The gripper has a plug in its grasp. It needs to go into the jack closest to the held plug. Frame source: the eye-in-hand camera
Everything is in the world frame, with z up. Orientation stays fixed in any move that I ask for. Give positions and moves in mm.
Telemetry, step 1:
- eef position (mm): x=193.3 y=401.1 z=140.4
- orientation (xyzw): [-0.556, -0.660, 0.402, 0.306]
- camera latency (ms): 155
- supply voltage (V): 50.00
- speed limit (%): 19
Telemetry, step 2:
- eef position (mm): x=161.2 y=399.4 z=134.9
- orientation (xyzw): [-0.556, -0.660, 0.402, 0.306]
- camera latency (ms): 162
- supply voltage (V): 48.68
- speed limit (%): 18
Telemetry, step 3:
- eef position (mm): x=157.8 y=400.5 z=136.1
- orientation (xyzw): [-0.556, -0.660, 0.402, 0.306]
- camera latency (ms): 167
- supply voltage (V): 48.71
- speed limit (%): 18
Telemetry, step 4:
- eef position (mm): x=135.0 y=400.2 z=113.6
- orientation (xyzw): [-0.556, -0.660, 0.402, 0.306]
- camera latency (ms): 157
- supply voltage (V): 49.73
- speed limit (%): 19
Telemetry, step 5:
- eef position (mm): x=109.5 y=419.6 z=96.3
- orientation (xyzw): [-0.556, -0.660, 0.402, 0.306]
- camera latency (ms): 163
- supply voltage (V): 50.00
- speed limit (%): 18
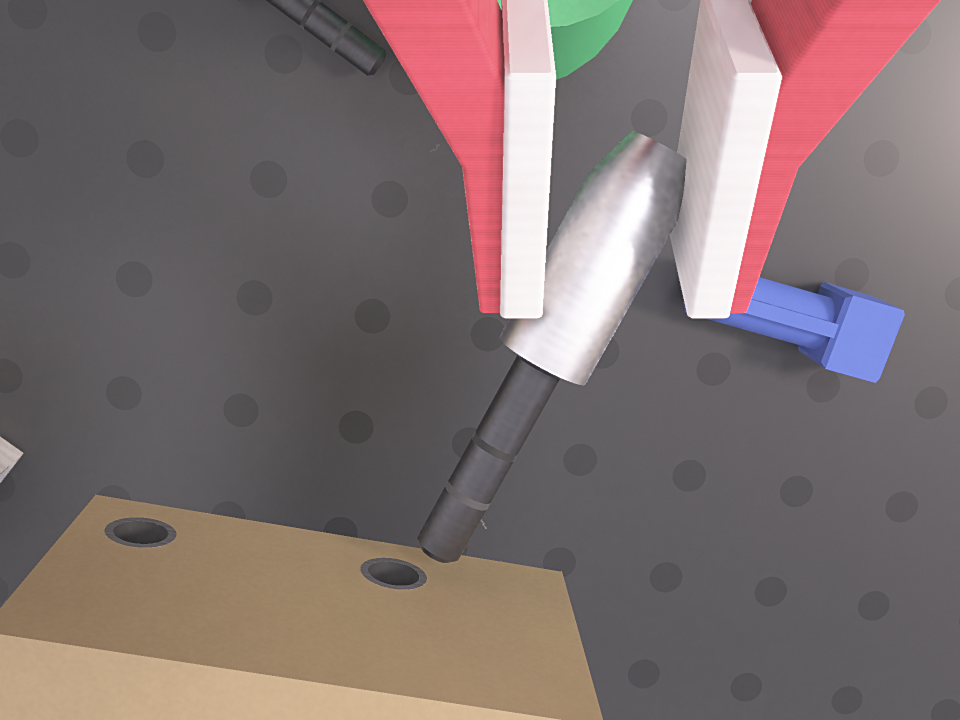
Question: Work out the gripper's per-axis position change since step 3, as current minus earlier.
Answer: x=-48.3 y=19.1 z=-39.8

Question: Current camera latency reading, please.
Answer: 163 ms

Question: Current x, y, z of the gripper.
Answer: x=109.5 y=419.6 z=96.3
